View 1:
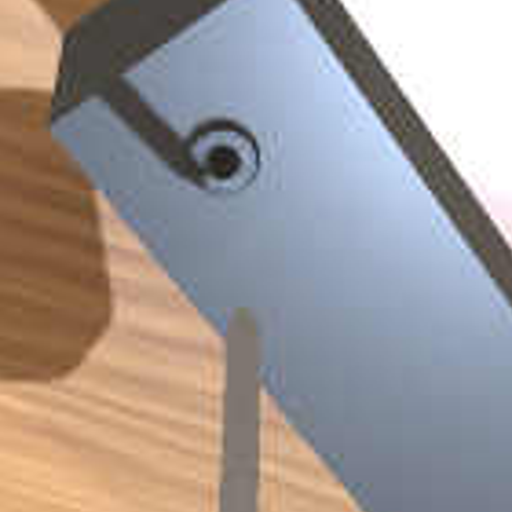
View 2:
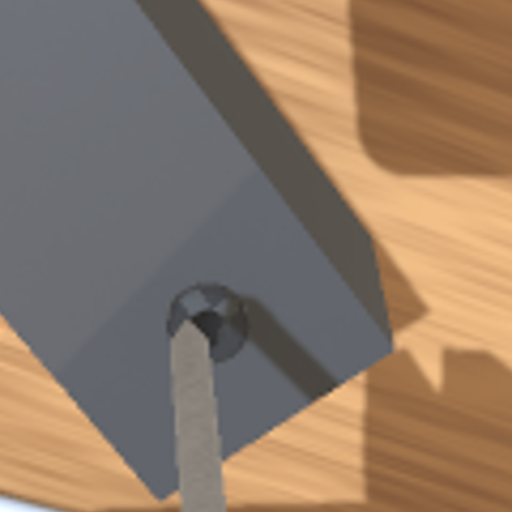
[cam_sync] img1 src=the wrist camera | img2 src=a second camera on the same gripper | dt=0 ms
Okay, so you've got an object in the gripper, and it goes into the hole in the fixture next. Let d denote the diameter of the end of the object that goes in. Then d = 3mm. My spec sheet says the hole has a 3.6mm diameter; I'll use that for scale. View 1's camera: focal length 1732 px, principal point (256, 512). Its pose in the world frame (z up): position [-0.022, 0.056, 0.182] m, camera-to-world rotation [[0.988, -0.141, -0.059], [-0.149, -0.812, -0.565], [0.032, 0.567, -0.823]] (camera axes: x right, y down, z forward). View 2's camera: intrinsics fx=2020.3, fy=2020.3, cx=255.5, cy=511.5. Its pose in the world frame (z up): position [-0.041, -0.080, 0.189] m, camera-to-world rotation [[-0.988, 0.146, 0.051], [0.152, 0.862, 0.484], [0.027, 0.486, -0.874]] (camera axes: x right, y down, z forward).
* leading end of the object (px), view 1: (244, 305)
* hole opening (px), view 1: (222, 162)
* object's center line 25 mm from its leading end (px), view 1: (240, 455)
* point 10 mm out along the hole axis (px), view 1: (224, 207)
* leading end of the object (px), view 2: (187, 323)
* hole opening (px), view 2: (207, 328)
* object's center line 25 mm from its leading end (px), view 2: (200, 472)
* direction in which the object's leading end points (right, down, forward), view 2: [-0.07, -0.48, 0.87]
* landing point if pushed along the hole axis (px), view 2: (187, 251)
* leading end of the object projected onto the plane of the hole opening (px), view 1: (240, 232)

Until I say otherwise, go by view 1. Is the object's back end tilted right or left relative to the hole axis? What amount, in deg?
left, 2°

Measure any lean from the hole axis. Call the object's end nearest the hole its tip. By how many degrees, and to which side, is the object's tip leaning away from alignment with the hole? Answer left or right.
2 degrees, right

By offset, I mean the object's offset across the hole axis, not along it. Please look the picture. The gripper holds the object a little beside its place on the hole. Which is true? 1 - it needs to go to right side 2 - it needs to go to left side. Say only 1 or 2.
2

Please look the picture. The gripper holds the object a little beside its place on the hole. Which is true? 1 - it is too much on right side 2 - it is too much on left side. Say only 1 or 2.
1

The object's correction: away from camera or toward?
Toward the camera.

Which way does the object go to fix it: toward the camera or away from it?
Toward the camera, 7.3 mm.

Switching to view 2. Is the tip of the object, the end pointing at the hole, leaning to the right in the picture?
No

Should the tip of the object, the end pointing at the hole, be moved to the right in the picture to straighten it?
Yes
